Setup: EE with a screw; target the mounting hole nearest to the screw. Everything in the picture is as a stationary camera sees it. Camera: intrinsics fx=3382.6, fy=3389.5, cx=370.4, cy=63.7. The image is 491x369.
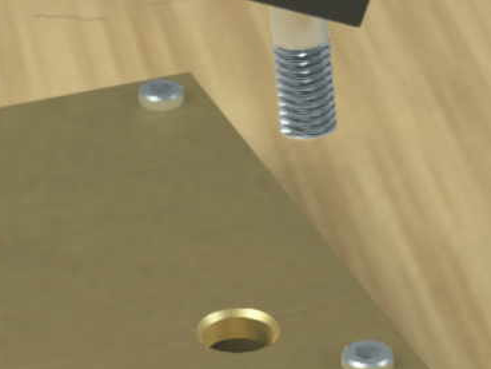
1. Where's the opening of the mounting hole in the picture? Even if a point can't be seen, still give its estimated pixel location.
(238, 330)

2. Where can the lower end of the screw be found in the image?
(308, 130)

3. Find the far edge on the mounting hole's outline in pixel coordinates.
(238, 311)

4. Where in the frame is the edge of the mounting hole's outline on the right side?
(273, 329)

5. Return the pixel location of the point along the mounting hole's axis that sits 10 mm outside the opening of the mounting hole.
(236, 246)

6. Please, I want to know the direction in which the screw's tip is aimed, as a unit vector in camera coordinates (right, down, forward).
[0.07, 0.93, 0.37]

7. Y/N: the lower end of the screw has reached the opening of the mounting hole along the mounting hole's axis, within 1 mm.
No

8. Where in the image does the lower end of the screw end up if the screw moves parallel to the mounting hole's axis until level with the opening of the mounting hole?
(309, 286)

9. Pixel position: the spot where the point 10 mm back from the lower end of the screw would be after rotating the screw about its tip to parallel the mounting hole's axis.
(308, 43)

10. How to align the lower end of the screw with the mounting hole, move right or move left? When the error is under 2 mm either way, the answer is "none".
Left

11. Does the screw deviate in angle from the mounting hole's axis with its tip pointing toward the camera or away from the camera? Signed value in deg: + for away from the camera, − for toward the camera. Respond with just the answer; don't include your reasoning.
-5.5

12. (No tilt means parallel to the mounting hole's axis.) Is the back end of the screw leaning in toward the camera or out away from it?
away

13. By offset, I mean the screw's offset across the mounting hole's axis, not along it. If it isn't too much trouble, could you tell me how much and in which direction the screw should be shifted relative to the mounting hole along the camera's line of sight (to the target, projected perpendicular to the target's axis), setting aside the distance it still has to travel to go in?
8.5 mm toward the camera

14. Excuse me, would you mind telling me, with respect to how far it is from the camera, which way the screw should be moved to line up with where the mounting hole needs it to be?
Nearer the camera

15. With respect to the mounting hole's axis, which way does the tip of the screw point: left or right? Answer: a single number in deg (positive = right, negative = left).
+4.2

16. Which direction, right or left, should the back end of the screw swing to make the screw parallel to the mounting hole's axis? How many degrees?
Right, 4.2°
